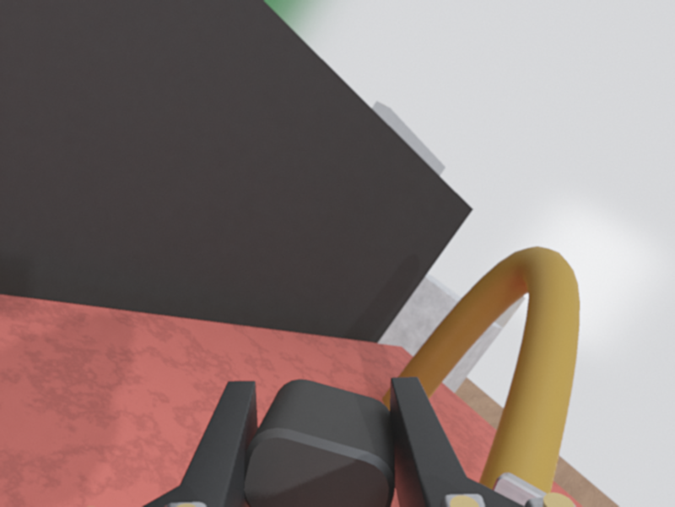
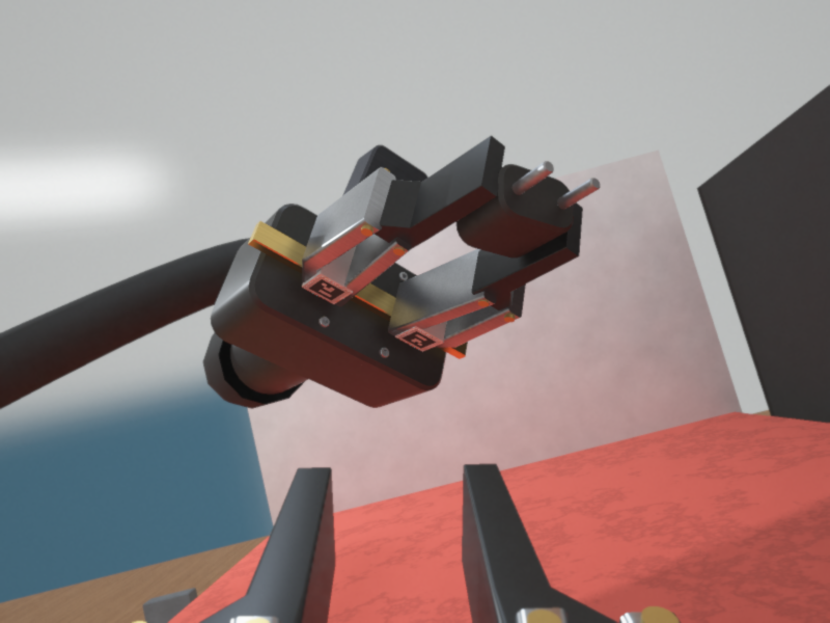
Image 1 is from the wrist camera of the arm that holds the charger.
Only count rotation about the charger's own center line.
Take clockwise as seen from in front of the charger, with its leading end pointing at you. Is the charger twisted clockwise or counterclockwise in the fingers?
Counterclockwise
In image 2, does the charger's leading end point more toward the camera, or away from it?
Toward
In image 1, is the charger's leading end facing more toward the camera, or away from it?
Away
